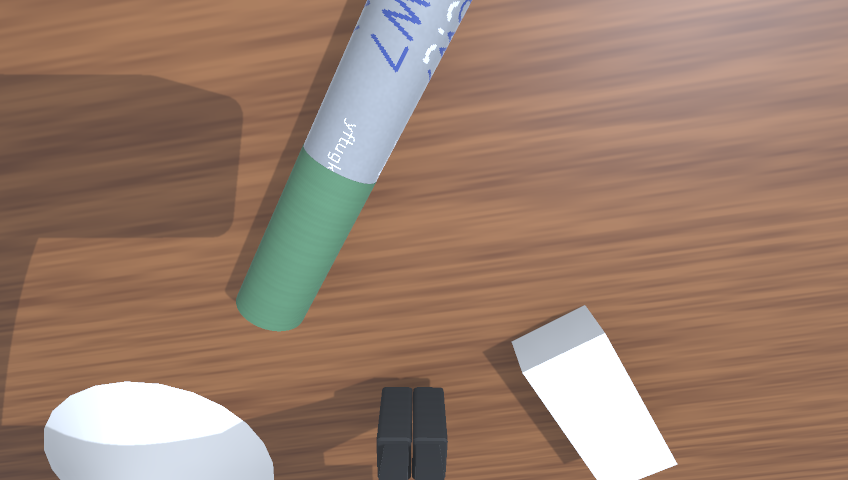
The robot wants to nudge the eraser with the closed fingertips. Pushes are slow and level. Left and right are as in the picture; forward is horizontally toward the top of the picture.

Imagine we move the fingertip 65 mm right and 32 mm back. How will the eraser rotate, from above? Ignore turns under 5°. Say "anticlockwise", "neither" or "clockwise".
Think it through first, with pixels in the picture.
The push goes from [412, 406] to [615, 477].
In the picture, it goes mostly right.
The center of mass is at [595, 404]. Projected to the push's height, it's at [594, 400].
The push's line passes below the center of mass.
Pushing right, below the center of mass, turns it counterclockwise.
Answer: anticlockwise

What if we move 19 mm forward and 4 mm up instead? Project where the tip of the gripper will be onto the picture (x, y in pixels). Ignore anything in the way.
[411, 363]

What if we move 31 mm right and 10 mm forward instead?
[523, 377]
